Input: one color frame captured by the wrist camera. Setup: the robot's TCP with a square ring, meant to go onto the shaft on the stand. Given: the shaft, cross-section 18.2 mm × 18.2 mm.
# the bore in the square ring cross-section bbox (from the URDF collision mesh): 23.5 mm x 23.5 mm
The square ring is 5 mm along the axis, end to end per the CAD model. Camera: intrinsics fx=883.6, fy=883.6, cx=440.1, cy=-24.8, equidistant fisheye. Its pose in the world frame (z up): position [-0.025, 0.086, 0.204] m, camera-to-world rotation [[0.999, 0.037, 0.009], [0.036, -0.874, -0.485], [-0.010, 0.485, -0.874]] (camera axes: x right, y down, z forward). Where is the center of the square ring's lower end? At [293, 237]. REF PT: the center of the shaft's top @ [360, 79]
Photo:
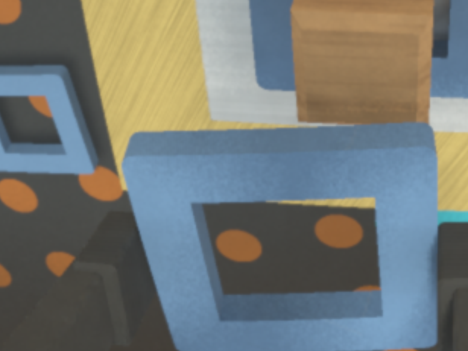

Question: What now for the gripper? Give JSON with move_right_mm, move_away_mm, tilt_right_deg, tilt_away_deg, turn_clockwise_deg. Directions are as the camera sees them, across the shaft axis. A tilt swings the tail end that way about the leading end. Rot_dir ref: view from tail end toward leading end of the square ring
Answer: {"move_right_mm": 5.4, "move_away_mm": -22.6, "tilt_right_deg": -5, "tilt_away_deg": 2, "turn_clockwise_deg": 2}
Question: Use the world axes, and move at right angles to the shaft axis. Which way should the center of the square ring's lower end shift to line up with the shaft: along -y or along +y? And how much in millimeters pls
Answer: 21.4 mm +y
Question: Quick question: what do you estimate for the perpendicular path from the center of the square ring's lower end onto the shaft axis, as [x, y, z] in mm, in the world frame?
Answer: [9.1, 21.4, 0.0]
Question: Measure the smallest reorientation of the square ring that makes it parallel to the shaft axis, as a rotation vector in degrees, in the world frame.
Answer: [1, -6, 0]
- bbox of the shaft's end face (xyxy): [302, 29, 418, 125]
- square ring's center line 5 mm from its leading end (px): [291, 263]
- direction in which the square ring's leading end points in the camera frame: [-0.09, -0.47, 0.88]
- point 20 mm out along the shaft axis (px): [346, 182]
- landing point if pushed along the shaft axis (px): [301, 194]
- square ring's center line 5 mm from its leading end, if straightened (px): [288, 263]
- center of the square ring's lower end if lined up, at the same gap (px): [355, 120]
